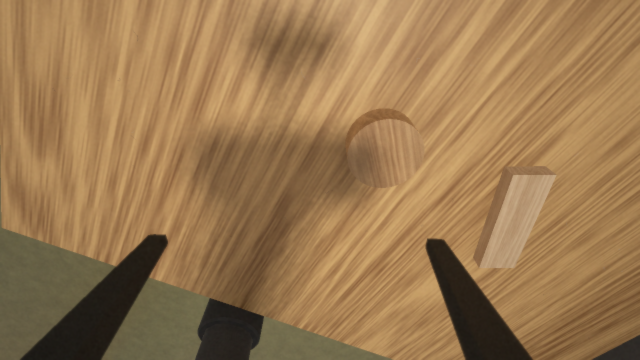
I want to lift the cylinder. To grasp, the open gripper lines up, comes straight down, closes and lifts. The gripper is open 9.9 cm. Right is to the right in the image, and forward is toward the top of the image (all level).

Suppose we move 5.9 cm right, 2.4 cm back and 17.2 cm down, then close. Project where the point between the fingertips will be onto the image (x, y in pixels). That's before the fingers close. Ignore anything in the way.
[377, 130]

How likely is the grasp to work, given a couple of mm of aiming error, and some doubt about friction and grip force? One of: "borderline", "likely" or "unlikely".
borderline

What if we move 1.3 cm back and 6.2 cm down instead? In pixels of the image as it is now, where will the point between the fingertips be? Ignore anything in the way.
[305, 183]

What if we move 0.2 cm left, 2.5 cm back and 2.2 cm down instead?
[297, 248]

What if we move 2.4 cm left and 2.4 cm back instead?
[242, 282]

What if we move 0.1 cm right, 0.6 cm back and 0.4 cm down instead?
[299, 244]
